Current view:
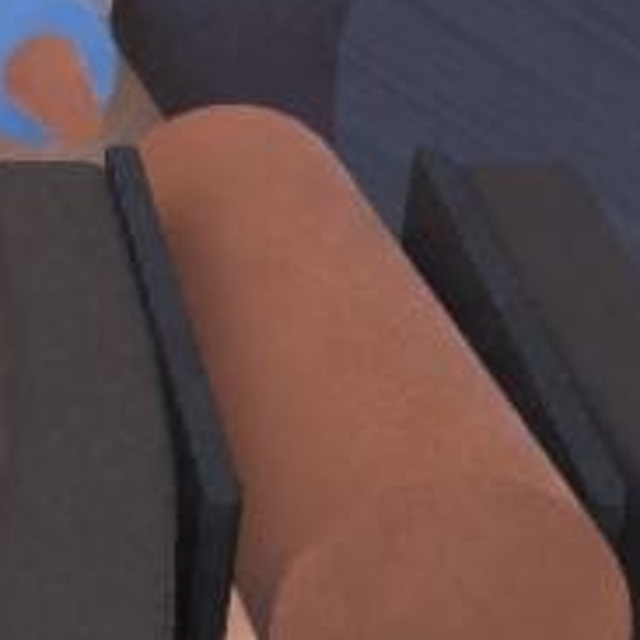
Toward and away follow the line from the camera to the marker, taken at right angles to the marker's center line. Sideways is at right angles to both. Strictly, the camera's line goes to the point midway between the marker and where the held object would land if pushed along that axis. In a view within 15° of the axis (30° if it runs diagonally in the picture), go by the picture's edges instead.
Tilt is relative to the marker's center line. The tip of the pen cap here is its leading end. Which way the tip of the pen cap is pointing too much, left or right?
It points too much to the right.
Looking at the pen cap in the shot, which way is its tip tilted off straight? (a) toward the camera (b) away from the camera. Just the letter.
b
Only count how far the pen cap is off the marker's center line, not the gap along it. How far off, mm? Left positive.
-3.7 mm
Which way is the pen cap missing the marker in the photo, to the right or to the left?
It's missing it to the right.
